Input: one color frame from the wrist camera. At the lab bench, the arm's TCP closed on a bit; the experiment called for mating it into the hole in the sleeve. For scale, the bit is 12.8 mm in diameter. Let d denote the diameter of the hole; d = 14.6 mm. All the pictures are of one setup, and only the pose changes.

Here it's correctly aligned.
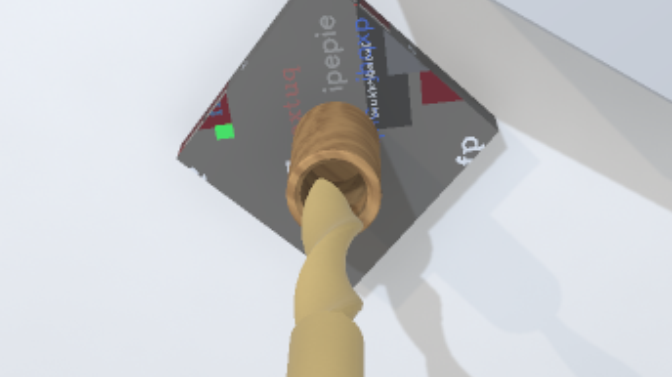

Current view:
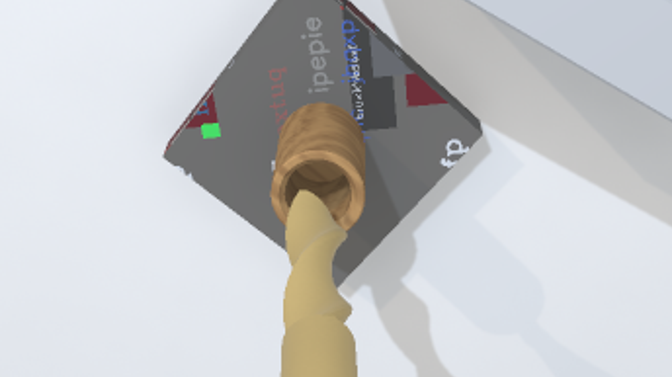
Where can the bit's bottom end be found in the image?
[316, 215]
